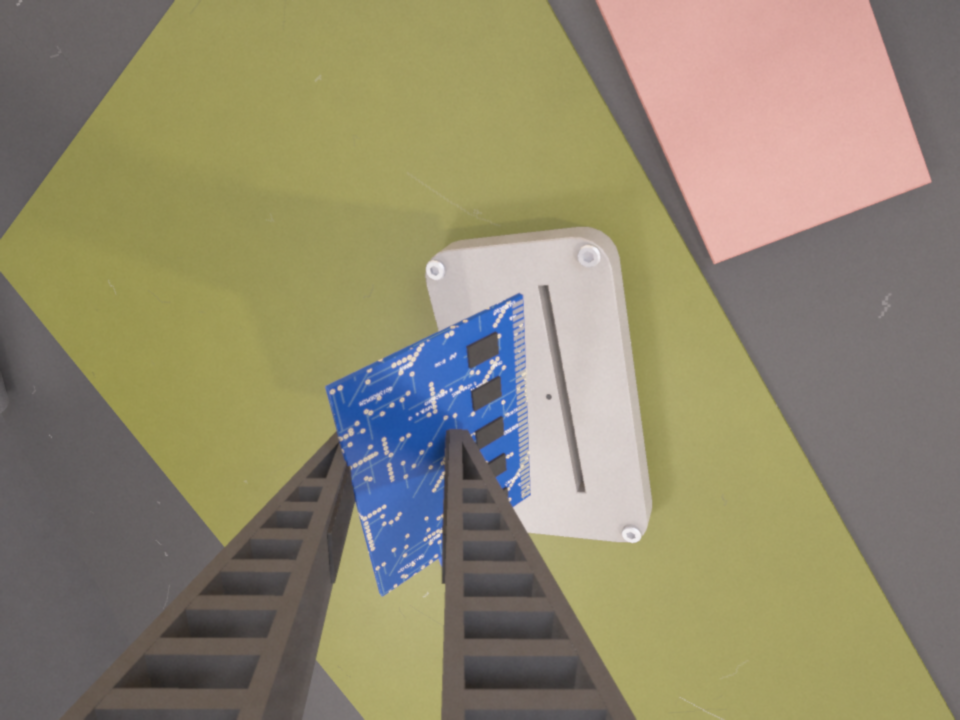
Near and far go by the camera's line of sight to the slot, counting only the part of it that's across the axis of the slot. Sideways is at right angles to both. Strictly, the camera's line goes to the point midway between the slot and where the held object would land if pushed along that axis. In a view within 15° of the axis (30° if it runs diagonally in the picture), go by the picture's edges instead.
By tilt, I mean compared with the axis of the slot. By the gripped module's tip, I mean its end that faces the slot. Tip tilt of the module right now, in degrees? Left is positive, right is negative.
-24°
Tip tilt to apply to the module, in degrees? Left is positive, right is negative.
+24°
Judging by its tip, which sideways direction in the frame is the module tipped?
Right
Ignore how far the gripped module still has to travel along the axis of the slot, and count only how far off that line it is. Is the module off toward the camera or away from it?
toward
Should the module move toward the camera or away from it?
away
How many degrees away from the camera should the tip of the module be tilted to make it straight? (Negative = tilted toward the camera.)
19°
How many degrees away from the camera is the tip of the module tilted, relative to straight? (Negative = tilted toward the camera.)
-19°
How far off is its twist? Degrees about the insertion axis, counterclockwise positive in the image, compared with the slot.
-14
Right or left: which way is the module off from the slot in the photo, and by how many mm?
Left, 8 mm
